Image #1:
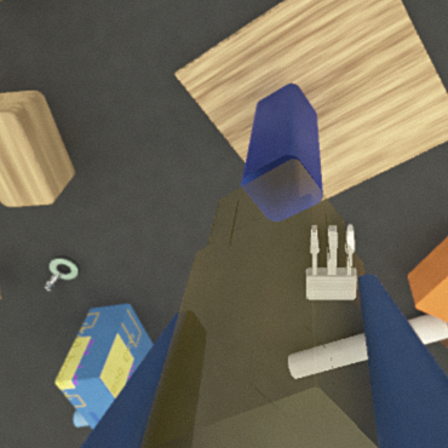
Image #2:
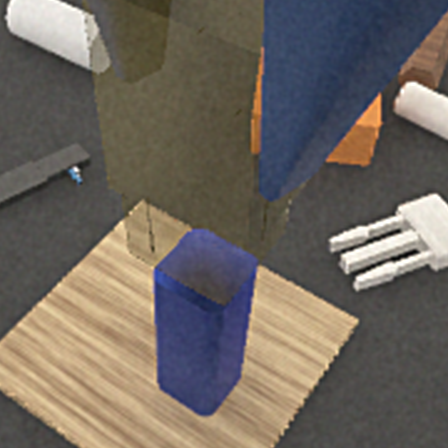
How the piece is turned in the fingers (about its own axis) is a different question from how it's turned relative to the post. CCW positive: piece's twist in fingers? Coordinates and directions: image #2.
+15°
